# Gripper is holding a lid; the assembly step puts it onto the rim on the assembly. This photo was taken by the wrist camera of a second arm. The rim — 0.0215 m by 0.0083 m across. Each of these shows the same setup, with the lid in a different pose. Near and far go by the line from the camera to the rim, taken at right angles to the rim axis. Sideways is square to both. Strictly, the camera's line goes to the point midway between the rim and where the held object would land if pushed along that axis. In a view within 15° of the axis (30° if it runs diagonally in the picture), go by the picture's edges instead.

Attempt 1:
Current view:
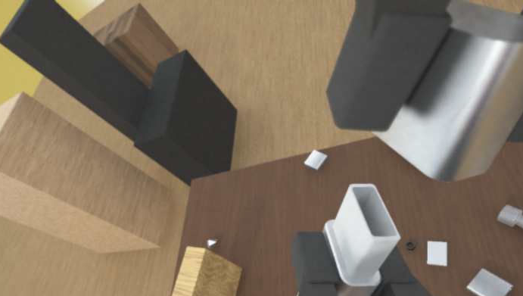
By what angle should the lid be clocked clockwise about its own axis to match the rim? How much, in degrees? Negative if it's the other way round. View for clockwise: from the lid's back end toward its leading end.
15
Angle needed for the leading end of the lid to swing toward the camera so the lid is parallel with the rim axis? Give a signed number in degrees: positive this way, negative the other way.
-2
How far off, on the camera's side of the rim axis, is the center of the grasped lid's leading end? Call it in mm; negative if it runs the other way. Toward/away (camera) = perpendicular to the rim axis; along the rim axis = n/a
5.0
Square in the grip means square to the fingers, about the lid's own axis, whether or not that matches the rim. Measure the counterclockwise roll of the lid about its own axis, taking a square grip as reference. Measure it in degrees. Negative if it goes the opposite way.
19
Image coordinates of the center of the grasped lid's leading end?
(417, 141)

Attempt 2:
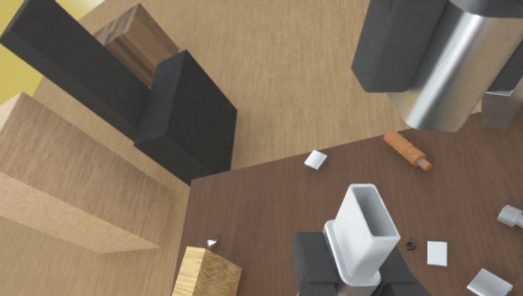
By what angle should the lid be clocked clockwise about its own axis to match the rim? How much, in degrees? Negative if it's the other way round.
-2
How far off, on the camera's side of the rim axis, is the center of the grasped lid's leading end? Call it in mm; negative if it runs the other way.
-15.5
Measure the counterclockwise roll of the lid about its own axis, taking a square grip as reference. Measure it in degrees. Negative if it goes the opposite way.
0
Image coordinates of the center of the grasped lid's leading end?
(415, 101)

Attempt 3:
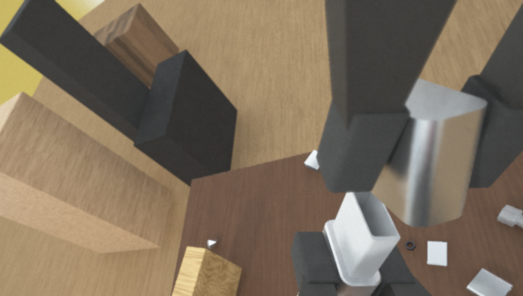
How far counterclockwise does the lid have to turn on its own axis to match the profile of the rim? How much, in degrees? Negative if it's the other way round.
-9
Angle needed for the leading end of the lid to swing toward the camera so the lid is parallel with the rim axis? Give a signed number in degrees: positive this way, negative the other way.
-3
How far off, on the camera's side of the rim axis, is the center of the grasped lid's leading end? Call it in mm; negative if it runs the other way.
3.9
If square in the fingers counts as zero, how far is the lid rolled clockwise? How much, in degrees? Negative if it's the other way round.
-8
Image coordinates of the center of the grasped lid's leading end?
(402, 192)

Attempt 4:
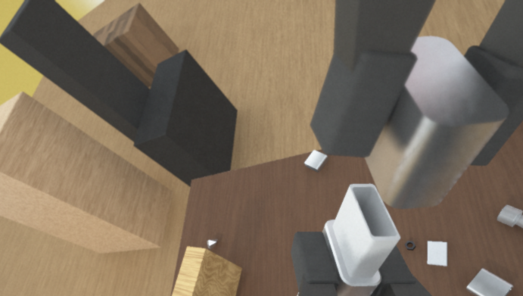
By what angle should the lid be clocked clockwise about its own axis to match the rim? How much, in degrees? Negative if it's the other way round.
0
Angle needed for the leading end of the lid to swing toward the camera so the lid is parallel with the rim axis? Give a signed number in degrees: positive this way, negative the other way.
9
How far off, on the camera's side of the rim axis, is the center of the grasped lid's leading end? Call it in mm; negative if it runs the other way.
2.0
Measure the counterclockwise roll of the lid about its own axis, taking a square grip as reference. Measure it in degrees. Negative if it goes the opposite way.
1
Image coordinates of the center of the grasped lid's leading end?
(395, 163)

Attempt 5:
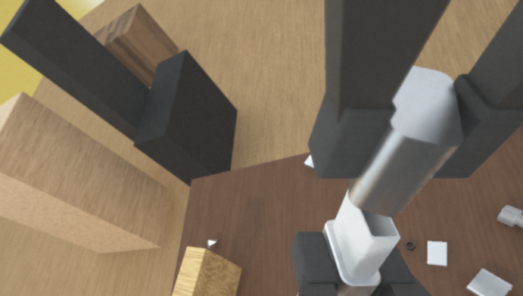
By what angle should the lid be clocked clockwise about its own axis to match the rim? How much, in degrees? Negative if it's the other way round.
-21
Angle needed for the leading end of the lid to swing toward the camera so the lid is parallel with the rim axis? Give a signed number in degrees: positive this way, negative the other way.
4
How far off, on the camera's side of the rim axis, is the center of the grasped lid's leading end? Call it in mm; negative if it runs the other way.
-1.0
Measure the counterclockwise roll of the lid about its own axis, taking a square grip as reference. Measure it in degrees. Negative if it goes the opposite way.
-21
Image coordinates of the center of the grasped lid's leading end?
(375, 175)
